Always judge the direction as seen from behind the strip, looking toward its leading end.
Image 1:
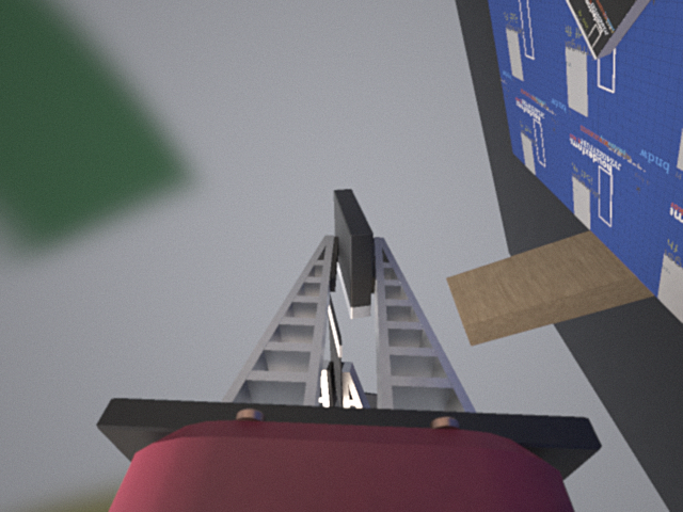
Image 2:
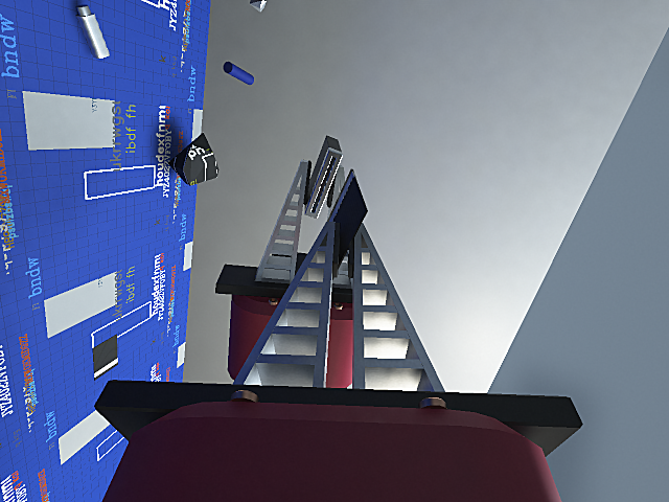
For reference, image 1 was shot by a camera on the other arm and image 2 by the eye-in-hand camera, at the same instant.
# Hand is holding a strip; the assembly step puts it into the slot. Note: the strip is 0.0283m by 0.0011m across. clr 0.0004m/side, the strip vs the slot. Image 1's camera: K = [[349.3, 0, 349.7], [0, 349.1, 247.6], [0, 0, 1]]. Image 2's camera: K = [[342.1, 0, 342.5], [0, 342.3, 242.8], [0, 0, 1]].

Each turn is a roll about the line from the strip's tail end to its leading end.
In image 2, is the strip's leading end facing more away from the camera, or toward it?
away
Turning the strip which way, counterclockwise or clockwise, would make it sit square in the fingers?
counterclockwise
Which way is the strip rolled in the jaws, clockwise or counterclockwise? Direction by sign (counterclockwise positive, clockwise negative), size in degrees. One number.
-22.2
